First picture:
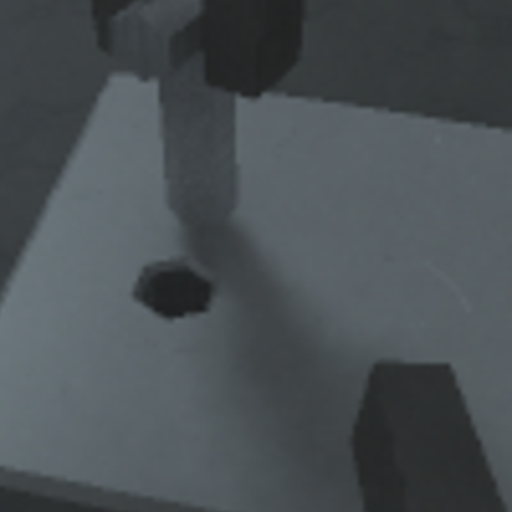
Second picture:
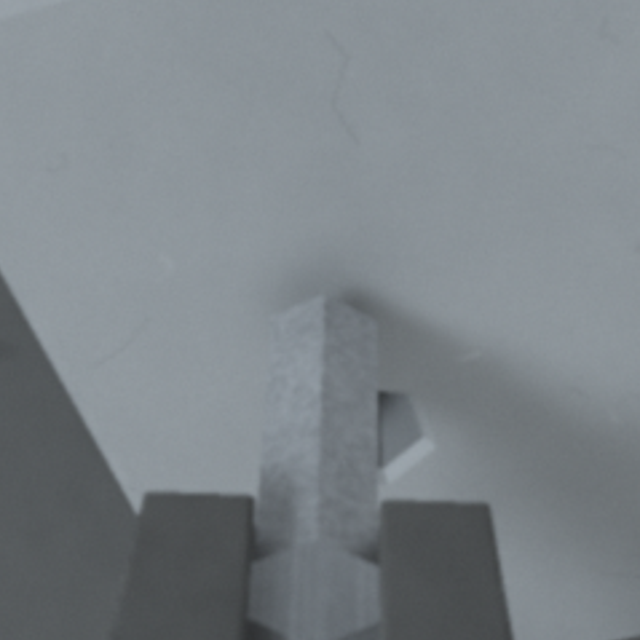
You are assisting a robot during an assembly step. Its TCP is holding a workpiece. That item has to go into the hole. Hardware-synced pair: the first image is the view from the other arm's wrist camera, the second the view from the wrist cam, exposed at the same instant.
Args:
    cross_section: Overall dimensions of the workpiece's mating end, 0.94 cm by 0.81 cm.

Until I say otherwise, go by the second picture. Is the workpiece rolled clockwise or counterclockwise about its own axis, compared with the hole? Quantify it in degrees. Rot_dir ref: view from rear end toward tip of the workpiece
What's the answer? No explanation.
19° clockwise
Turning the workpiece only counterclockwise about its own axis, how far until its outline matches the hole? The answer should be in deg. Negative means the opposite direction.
19
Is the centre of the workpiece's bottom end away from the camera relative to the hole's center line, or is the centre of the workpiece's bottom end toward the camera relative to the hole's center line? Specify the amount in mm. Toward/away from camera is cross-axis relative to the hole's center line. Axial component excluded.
13 mm toward
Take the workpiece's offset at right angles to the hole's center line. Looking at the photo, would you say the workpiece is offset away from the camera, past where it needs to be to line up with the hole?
No
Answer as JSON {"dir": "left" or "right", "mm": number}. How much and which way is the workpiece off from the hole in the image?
{"dir": "left", "mm": 3}
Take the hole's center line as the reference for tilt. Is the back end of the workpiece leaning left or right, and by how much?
Left, 2°
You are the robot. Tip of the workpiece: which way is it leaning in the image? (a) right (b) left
a
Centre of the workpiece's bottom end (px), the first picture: (202, 208)
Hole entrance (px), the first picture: (177, 287)
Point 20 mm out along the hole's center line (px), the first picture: (174, 164)
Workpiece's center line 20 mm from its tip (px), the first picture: (196, 83)
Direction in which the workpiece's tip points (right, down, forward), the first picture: [0.08, 0.69, 0.71]
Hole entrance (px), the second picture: (367, 435)
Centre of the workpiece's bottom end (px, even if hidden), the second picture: (323, 338)
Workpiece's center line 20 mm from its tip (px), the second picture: (317, 518)
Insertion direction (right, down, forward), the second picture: [-0.06, -0.70, 0.71]
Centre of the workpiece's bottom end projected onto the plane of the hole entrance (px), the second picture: (322, 318)
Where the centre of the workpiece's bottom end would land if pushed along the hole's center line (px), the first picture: (202, 222)
